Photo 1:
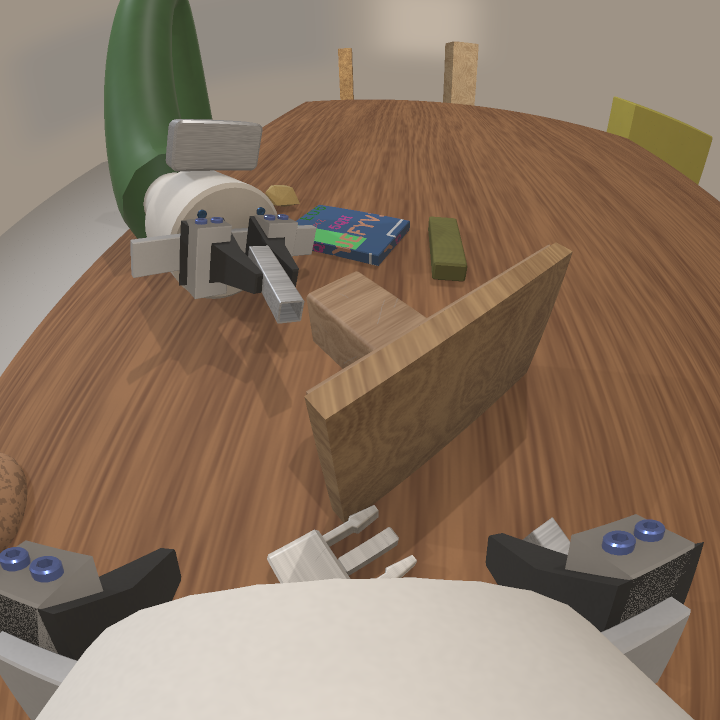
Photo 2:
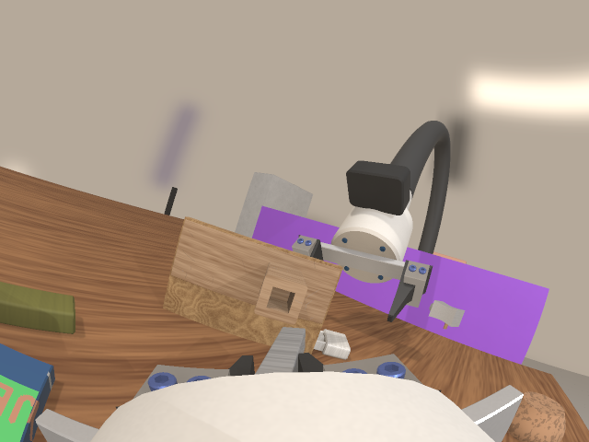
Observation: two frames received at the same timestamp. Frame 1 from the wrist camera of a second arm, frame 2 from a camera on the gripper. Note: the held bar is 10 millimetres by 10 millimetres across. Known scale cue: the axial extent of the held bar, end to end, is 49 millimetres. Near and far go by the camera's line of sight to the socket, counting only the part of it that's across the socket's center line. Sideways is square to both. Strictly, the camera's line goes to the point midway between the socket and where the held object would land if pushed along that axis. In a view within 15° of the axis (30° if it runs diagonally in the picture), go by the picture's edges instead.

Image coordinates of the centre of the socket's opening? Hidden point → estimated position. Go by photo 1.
(335, 307)
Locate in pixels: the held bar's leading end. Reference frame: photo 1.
(290, 312)
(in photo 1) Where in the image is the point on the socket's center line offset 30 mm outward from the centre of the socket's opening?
(291, 271)
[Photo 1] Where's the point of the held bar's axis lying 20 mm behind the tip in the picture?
(275, 285)
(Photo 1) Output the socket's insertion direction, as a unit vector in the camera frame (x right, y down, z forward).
[0.63, 0.56, -0.54]
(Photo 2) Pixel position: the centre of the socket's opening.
(280, 300)
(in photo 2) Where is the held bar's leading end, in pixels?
(293, 338)
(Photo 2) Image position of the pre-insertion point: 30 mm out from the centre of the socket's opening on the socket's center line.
(281, 324)
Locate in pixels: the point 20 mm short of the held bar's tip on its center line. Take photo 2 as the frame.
(285, 358)
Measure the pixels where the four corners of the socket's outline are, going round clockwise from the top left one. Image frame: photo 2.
(273, 286), (295, 293), (288, 313), (266, 307)
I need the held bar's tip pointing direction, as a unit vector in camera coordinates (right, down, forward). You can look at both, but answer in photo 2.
[0.14, 0.07, 0.99]
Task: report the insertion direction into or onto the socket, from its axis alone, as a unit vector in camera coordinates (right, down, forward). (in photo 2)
[-0.06, 0.00, 1.00]
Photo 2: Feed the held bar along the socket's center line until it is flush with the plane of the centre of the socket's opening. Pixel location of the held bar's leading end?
(291, 322)
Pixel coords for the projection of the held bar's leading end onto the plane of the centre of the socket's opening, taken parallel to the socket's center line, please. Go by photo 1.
(318, 337)
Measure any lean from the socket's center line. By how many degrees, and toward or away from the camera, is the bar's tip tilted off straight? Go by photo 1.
6 degrees, toward the camera.
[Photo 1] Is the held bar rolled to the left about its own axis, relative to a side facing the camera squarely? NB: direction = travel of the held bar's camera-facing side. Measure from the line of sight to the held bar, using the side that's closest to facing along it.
No
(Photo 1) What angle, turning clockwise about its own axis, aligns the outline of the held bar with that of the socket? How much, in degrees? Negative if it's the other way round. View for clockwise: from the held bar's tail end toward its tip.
17
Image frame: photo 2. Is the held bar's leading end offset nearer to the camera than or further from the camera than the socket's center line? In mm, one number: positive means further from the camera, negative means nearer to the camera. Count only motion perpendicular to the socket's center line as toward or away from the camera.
11.7
